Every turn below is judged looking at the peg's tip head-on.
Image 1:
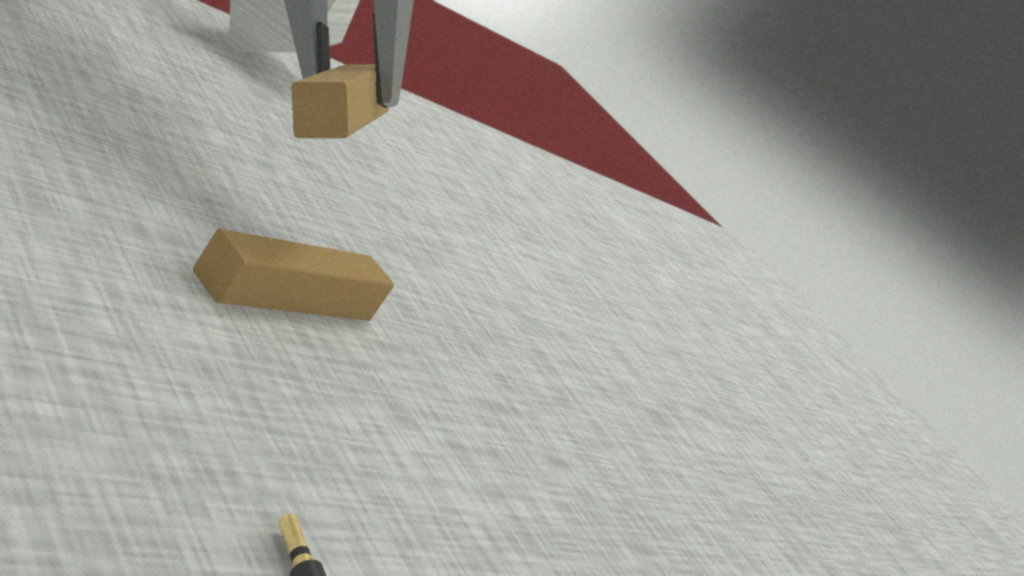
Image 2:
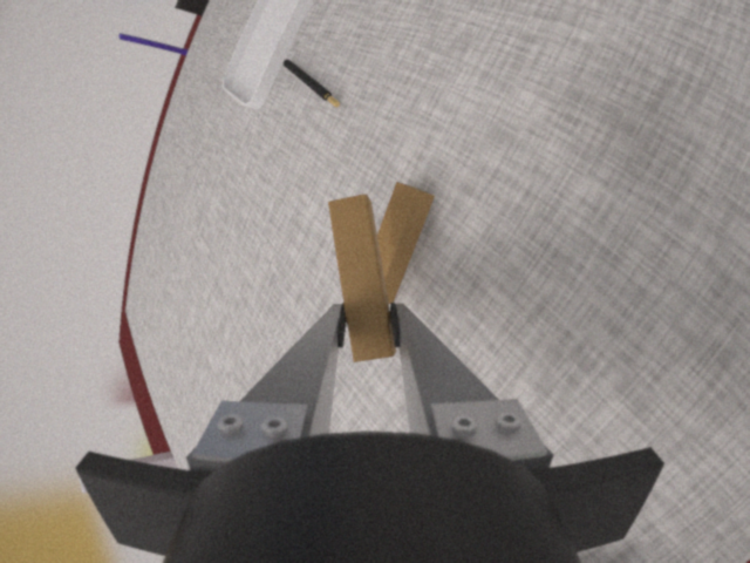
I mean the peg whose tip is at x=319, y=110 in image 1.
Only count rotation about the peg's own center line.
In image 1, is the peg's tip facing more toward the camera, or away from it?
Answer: toward
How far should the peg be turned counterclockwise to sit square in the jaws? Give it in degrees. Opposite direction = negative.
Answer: 8
